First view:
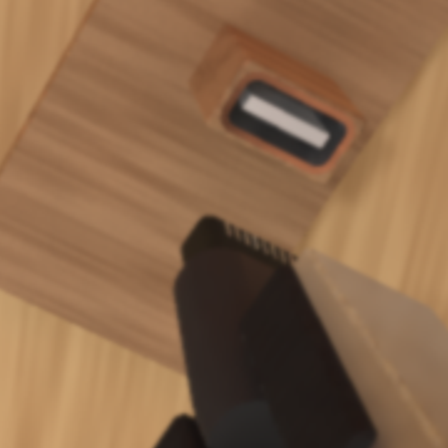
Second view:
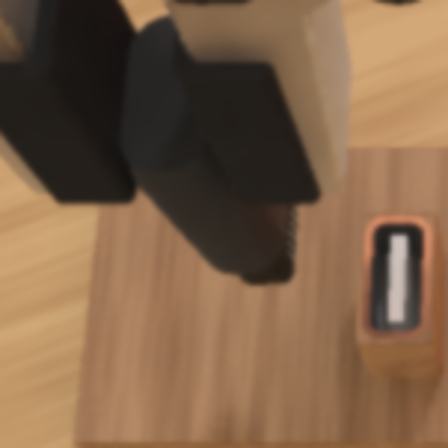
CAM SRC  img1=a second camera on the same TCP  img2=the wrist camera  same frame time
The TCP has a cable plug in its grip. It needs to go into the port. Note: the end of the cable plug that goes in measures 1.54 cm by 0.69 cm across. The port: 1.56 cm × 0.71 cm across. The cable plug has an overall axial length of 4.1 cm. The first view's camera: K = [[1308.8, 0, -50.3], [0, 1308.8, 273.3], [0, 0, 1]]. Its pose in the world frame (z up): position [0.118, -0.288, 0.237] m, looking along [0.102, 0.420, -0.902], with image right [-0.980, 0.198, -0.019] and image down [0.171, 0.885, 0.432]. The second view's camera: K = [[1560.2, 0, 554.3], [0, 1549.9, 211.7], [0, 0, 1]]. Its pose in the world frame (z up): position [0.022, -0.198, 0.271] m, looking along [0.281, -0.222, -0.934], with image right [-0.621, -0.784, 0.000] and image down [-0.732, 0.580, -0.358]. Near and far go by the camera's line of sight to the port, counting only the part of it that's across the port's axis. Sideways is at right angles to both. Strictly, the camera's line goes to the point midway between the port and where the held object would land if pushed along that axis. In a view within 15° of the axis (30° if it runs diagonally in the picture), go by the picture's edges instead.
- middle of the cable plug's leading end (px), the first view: (242, 256)
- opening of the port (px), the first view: (287, 123)
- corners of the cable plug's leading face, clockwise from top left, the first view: (204, 209), (309, 261), (278, 302), (175, 252)
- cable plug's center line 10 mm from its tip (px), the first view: (253, 298)
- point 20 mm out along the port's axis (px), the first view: (323, 179)
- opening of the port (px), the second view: (396, 276)
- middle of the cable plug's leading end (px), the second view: (271, 228)
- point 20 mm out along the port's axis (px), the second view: (381, 225)
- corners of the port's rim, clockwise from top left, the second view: (373, 223), (424, 223), (421, 331), (368, 331)
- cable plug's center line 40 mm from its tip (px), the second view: (170, 94)
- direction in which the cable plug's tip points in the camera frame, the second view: [0.09, 0.36, 0.93]
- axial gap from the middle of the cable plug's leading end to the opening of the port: 16 mm
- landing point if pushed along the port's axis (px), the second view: (290, 268)
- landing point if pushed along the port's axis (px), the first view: (221, 208)
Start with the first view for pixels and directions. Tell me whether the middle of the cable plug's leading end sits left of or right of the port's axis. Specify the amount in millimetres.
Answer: left, 13 mm
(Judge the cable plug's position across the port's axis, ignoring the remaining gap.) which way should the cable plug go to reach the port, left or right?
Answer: right
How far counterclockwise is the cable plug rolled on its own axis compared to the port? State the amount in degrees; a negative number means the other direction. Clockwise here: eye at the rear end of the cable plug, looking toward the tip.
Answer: 0
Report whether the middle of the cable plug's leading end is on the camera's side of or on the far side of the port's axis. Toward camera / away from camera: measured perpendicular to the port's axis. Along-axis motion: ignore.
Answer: far side
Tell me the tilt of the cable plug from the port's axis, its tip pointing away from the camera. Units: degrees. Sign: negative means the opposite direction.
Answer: -3
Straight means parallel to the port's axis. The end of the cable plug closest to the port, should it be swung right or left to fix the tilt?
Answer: It should be swung left.
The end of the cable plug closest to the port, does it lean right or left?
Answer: It leans right.
